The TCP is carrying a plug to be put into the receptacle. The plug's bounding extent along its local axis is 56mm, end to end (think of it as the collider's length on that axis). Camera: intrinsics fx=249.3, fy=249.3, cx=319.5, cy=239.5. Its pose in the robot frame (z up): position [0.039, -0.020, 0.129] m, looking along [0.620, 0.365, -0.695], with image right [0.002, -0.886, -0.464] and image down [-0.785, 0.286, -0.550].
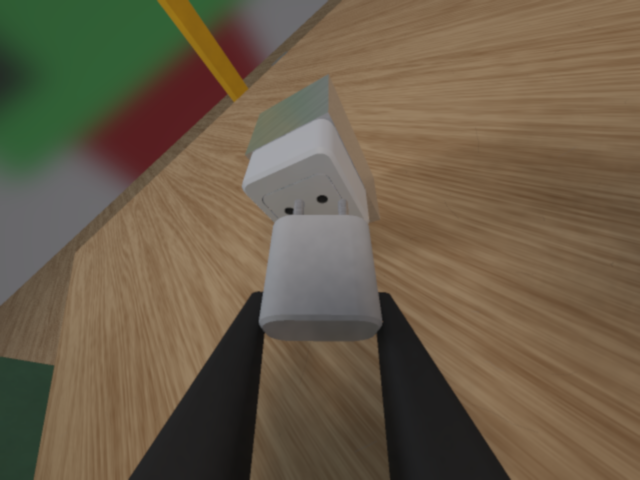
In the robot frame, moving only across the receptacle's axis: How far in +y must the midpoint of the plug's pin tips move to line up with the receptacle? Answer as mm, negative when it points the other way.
12.9

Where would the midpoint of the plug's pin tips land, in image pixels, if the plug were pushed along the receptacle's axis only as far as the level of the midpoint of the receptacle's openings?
[321, 186]

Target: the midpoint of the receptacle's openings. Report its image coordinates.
[305, 205]

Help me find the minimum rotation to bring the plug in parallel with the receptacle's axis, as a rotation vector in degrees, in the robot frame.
[0, 2, 0]

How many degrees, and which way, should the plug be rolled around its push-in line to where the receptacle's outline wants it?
28° counterclockwise.

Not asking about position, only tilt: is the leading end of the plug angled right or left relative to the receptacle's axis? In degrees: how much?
Left, 1 degree

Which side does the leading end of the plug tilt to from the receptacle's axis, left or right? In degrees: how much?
Left, 1 degree

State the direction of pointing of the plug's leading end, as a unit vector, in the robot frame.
[1.00, -0.02, 0.03]

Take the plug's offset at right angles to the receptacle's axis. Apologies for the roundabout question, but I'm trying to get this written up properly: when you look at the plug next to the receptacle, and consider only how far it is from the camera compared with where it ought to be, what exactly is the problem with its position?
It's too close to the camera

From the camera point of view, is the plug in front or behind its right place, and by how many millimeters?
In front, 12.9 mm

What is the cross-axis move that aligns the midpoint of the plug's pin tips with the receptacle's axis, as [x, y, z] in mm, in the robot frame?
[0.3, 12.9, -7.2]

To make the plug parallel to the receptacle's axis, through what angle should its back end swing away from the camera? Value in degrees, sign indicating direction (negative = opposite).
-1

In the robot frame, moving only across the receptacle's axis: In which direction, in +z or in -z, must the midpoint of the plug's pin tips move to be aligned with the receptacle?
-z

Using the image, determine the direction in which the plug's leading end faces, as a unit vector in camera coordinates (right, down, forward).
[0.01, -0.81, 0.59]

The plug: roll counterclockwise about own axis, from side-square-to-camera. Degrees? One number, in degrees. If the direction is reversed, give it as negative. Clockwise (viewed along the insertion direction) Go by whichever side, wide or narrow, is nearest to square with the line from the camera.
0

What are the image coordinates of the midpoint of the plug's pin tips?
[321, 201]

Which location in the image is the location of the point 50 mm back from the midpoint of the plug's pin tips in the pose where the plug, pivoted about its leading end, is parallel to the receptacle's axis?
[317, 311]

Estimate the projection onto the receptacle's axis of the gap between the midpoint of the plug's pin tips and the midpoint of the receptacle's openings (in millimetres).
10.0 mm

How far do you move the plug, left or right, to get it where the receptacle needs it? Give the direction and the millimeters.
7.2 mm left

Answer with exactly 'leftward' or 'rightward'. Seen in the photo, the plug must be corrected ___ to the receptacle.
leftward
